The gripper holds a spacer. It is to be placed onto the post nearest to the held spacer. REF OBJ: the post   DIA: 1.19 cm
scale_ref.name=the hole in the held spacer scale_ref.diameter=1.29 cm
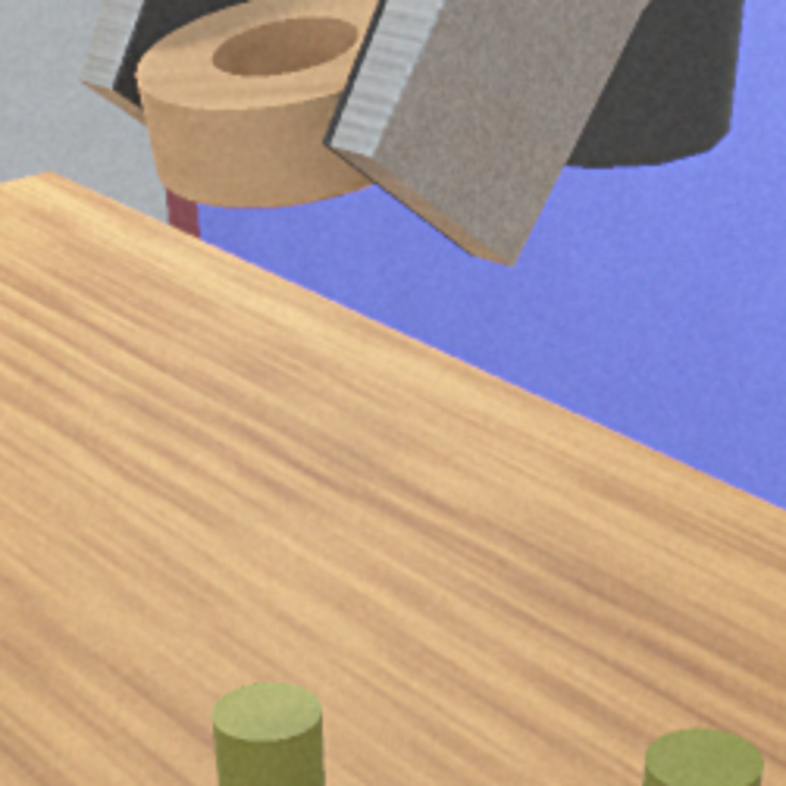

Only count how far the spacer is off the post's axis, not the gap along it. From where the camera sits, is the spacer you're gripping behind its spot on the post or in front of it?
Behind
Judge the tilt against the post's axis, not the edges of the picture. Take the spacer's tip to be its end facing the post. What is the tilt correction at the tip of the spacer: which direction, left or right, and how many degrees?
Left, 6.3°
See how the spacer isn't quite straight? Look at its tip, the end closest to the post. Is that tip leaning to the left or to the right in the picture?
Right
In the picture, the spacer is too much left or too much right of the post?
Too much right
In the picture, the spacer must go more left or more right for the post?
More left
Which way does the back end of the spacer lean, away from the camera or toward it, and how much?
Toward the camera, 5.0 degrees.
